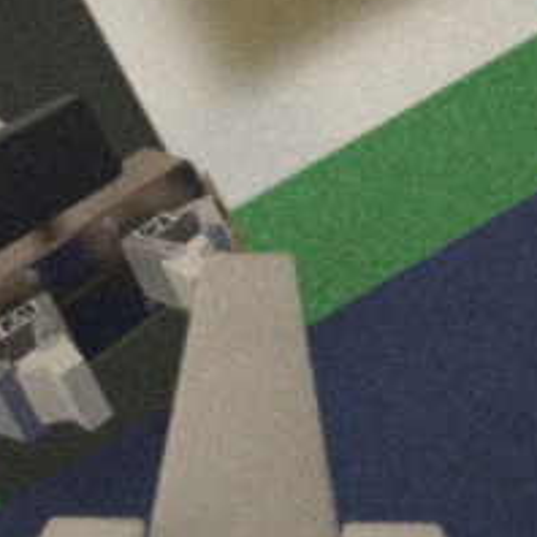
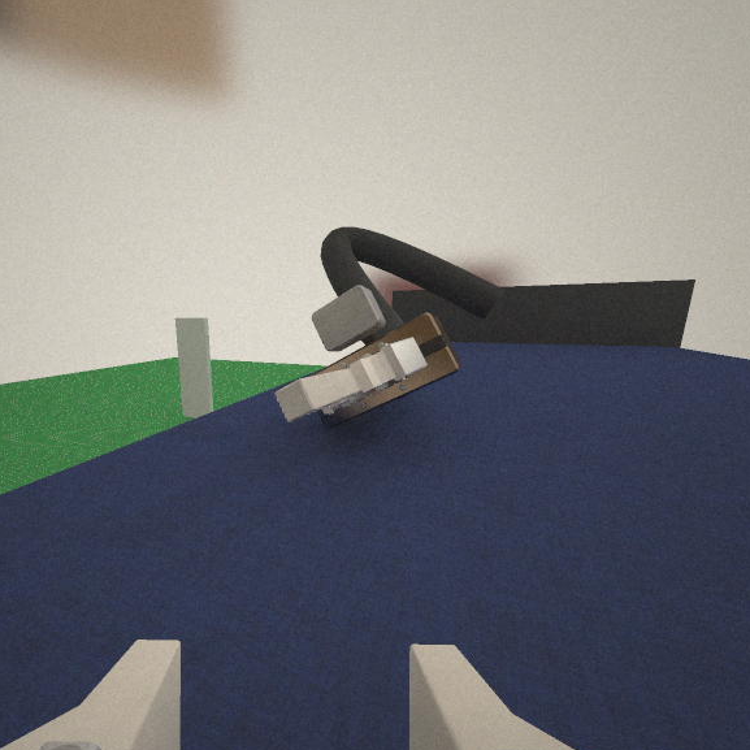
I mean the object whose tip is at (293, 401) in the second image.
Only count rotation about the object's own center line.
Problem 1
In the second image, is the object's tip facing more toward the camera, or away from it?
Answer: Toward
